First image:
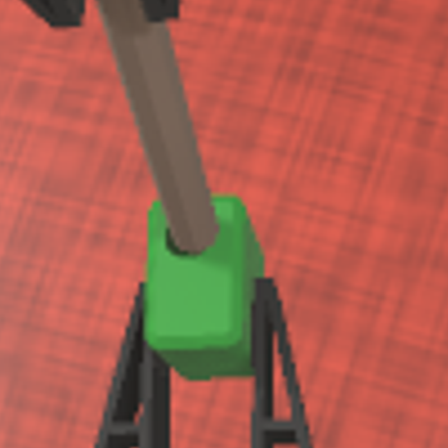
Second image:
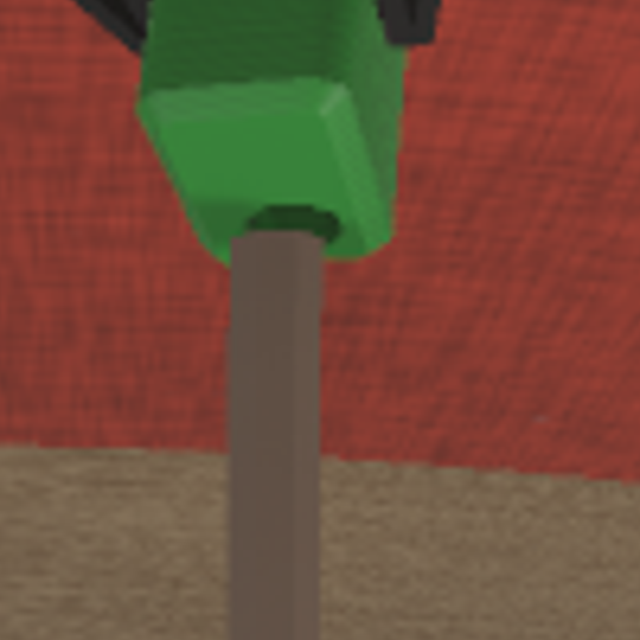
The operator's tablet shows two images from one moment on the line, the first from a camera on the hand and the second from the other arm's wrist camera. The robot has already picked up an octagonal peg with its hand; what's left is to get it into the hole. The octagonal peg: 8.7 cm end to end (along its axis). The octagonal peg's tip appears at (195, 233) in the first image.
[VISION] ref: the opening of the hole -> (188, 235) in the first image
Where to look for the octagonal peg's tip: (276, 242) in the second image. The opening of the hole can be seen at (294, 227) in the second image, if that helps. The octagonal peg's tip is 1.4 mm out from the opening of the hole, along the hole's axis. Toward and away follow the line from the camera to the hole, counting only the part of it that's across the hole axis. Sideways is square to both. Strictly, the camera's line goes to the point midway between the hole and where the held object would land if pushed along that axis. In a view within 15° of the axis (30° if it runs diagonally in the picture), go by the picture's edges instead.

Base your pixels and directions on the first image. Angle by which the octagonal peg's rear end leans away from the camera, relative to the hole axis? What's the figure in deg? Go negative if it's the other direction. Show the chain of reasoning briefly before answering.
If it were straight, the octagonal peg would be seen about 18° from end-on
It's seen about 31° from end-on
Its rear end leans 31 - 18 = 13° away from the camera, so its leading end points towards the camera
Answer: 13
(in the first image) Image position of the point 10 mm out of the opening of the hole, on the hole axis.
(179, 220)
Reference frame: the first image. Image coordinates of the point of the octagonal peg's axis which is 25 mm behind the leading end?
(173, 157)
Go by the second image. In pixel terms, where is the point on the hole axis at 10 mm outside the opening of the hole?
(286, 326)
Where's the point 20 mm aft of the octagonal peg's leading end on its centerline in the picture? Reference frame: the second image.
(273, 463)
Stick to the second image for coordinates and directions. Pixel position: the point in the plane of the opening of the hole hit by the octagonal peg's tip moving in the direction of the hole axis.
(277, 229)
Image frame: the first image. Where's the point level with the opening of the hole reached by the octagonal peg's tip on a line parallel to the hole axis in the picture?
(196, 235)
